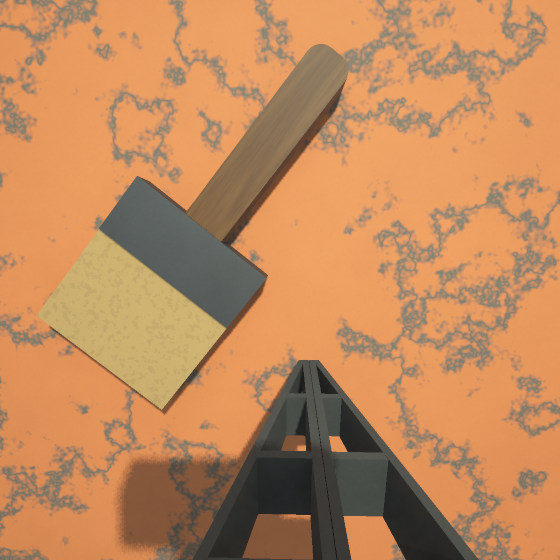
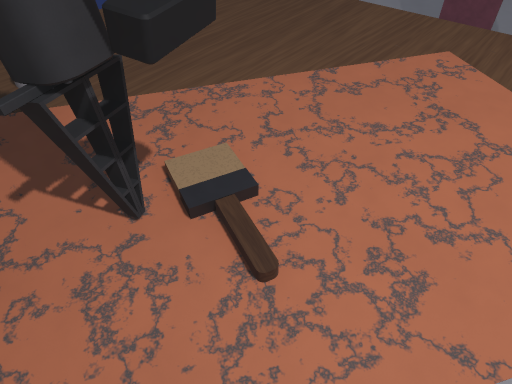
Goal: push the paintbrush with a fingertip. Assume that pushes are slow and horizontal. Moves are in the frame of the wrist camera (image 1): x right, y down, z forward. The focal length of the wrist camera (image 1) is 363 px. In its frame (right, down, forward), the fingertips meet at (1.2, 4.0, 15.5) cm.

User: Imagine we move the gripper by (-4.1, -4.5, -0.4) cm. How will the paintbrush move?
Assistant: It slides along with almost no turn.

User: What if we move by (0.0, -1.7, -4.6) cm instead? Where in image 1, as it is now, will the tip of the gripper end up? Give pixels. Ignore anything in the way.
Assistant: (320, 354)

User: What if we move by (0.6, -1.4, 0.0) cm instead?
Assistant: (323, 339)

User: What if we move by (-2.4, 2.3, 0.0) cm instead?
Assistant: (252, 427)
